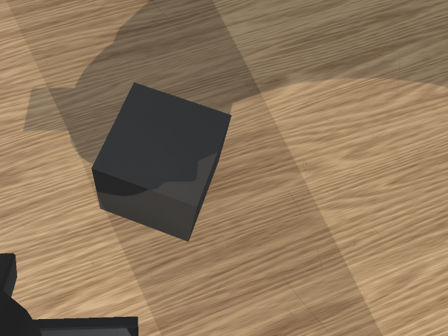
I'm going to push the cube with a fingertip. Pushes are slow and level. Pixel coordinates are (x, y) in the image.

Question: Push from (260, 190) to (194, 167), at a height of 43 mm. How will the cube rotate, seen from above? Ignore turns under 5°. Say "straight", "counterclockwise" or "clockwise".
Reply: straight
